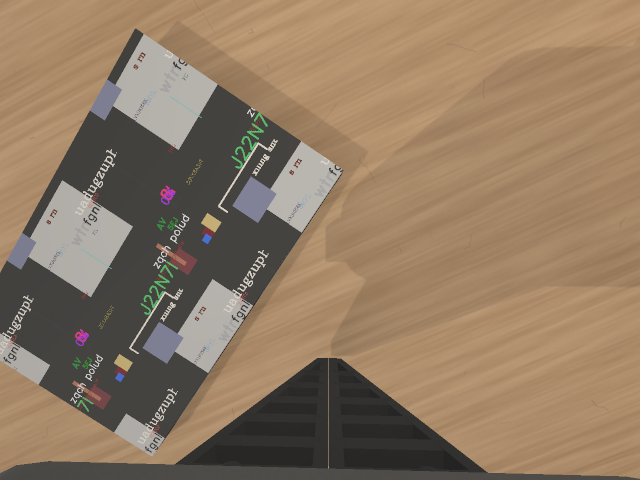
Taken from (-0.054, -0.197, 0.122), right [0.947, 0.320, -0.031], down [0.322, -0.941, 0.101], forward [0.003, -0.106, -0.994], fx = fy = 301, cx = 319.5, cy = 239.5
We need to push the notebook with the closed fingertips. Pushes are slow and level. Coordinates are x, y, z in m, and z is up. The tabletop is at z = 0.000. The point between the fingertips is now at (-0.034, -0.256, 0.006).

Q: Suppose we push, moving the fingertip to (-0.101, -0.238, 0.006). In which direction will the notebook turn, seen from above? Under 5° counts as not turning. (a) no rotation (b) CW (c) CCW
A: a

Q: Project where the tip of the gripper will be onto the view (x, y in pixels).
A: (181, 270)

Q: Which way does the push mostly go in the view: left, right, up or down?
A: left

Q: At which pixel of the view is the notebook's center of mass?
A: (153, 255)

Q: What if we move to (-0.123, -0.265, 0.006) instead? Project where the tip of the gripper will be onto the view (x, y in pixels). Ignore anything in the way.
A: (113, 314)
